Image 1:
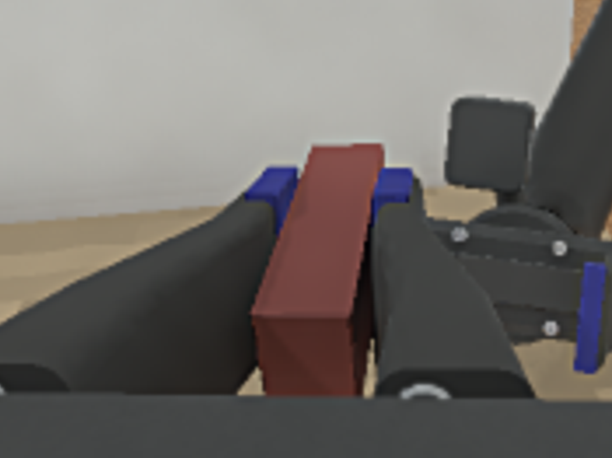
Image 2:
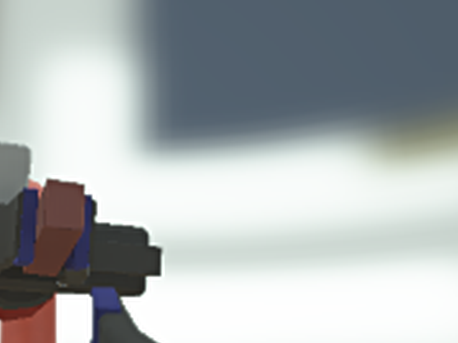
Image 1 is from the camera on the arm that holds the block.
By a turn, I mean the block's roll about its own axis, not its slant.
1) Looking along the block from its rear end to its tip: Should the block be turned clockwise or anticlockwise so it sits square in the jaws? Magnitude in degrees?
Clockwise, 2 deg
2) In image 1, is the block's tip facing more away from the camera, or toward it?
Away
